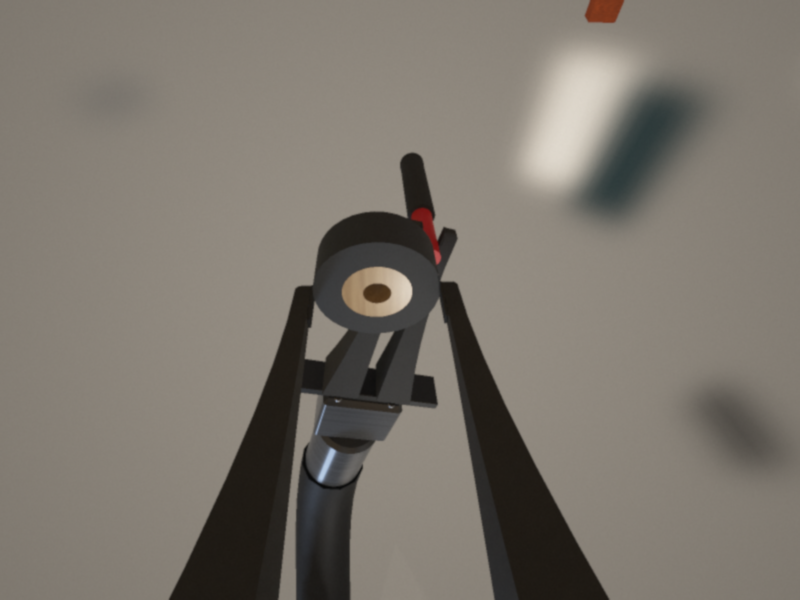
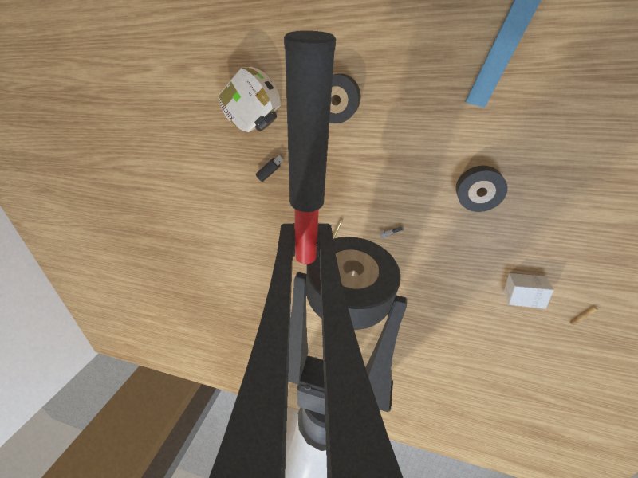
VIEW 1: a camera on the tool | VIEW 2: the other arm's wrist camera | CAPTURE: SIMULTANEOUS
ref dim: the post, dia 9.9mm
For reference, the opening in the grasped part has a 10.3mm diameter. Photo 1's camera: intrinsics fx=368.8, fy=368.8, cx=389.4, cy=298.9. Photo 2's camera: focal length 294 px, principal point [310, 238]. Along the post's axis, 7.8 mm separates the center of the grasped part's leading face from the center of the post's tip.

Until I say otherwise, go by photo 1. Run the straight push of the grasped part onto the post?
No. Shift the grasped part 21.8 mm right and 9.0 mm away from the camera. Then guide it straight on.
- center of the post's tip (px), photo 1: [429, 258]
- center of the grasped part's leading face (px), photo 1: [376, 260]
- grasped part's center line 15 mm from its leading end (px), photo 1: [377, 286]
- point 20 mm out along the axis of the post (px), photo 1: [435, 291]
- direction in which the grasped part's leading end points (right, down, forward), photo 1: [-0.05, -0.72, 0.69]
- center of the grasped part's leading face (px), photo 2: [353, 267]
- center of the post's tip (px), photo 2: [305, 256]
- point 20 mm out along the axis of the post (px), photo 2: [305, 282]
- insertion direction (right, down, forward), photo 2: [0.03, -0.72, -0.69]
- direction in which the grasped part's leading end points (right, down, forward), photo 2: [0.03, -0.72, -0.69]
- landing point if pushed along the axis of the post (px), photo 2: [355, 257]
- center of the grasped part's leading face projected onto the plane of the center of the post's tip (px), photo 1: [375, 248]
